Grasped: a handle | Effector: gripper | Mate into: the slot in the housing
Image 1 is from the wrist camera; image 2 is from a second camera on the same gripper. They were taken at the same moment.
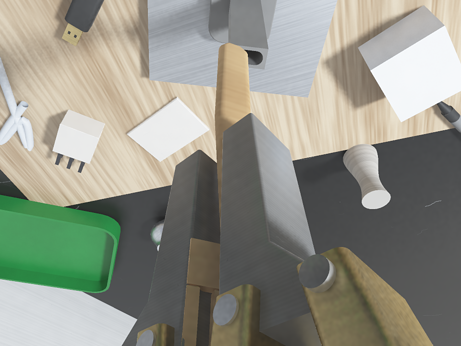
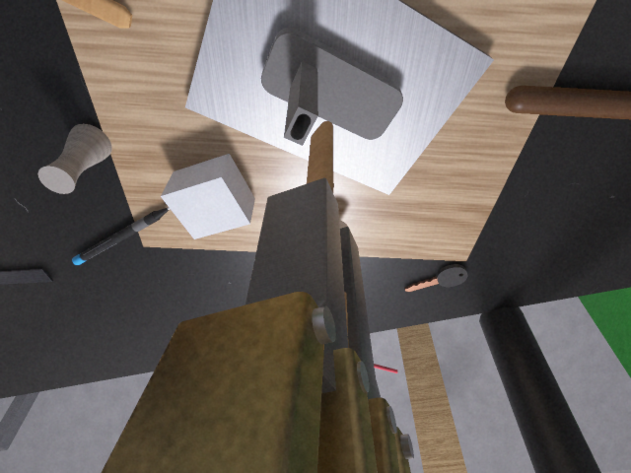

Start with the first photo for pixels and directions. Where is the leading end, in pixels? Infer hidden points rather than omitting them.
(233, 48)
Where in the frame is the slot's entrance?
(247, 57)
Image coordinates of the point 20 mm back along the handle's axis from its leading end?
(233, 76)
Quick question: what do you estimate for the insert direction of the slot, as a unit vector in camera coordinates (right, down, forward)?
[0.00, -0.68, 0.73]
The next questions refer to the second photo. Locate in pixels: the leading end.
(322, 128)
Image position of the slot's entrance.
(300, 127)
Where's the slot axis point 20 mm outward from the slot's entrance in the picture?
(298, 151)
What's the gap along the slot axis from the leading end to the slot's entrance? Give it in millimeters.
7.3 mm
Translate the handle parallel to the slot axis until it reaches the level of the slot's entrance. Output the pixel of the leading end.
(321, 119)
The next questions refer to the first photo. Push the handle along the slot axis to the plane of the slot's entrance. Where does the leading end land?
(233, 39)
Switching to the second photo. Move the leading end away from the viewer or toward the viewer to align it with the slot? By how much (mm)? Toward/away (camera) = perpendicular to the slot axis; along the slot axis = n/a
3.4 mm away
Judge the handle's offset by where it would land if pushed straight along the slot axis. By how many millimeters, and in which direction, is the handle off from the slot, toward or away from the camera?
3.4 mm toward the camera
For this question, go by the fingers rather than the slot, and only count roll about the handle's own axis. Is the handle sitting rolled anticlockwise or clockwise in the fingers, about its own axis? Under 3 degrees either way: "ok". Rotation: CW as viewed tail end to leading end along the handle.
Anticlockwise
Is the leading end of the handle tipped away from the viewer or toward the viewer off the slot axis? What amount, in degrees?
1 degree away
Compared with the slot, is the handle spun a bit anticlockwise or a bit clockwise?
clockwise
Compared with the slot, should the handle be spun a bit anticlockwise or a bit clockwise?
anticlockwise
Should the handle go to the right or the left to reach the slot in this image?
The left
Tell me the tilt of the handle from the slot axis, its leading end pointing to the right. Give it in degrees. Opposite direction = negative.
2
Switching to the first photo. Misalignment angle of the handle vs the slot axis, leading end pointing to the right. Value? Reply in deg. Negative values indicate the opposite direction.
0
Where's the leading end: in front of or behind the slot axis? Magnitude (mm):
7.6 mm in front
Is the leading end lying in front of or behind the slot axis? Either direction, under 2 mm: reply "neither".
In front
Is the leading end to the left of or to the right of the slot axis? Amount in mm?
5.5 mm left
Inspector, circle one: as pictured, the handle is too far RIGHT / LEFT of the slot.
Left
